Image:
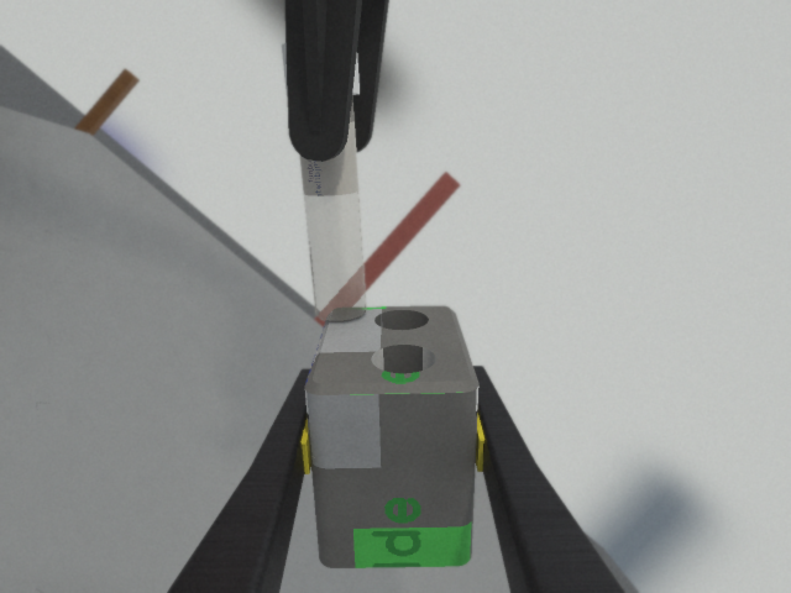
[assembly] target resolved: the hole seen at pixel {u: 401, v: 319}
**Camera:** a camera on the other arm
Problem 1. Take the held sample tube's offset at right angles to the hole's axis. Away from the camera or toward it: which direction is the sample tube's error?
Away from the camera.
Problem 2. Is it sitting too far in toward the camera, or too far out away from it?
Too far out away from it
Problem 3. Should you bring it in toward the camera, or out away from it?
In toward the camera
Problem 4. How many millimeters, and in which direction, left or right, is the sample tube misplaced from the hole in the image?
20 mm, left
